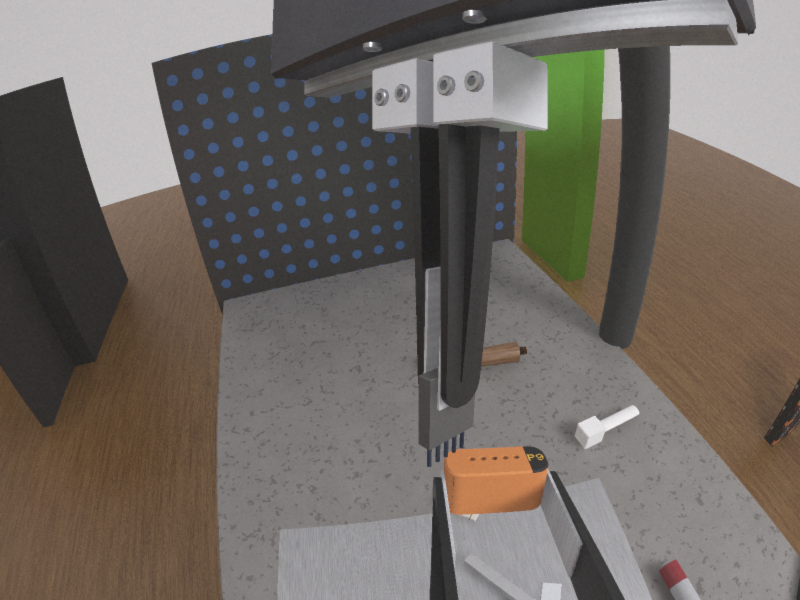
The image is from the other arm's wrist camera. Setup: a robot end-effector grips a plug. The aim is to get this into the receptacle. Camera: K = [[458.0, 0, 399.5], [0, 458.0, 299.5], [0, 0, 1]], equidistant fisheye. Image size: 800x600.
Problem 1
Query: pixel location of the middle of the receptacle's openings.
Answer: (494, 457)

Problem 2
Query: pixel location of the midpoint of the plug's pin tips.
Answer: (445, 456)

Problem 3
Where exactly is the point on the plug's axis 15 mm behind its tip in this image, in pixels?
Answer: (447, 414)

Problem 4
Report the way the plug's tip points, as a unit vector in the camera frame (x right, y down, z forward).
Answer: [0.01, 0.96, 0.28]

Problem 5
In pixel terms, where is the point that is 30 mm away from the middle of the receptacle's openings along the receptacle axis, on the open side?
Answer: (503, 370)

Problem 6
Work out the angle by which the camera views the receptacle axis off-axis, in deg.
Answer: 55.0°

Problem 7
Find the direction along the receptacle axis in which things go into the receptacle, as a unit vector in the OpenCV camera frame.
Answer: [0.00, 0.96, 0.27]

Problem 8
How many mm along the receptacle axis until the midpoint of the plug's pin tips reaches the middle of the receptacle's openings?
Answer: 1.6 mm

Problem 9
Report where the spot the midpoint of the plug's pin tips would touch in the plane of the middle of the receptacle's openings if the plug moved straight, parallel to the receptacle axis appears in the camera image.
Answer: (445, 460)

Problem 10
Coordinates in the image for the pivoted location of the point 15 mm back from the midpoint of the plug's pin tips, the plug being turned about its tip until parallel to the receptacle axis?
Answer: (448, 414)

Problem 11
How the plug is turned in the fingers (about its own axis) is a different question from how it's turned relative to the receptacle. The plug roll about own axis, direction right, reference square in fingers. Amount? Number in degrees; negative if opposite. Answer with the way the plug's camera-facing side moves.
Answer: 0.0

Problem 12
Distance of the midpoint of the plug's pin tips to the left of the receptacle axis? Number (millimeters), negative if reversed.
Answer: 14.8

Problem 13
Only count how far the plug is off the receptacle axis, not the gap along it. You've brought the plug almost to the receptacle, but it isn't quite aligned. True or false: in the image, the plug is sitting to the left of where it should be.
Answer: True

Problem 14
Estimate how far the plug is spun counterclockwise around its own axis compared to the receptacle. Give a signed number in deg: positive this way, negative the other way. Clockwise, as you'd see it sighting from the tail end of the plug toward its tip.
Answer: 40.8

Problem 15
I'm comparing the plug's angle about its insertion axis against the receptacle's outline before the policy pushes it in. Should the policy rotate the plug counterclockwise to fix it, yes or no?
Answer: No.

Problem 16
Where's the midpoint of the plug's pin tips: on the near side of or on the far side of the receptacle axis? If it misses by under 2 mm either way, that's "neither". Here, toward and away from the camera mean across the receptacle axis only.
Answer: Near side

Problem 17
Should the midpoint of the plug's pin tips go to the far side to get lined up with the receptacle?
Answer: Yes
